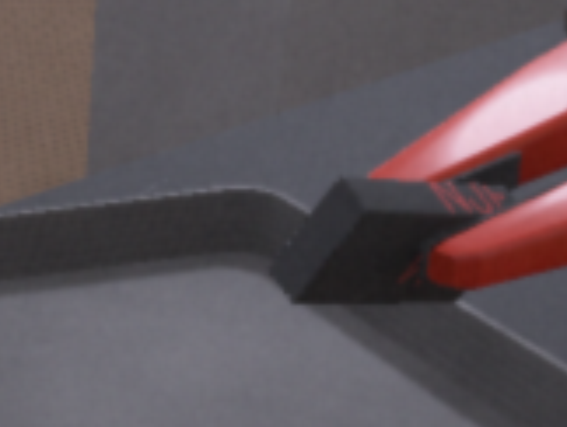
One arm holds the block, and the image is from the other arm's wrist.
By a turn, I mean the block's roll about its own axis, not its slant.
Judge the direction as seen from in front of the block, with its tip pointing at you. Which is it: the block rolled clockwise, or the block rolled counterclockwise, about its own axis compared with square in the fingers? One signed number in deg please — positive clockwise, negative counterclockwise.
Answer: 29.3
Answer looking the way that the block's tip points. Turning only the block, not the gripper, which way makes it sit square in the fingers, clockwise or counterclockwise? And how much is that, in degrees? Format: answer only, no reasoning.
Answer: 29.3 deg clockwise
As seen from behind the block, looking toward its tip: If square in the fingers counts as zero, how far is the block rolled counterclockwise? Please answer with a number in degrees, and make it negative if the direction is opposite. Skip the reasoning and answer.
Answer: 29.3
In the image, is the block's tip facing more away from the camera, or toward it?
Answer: toward
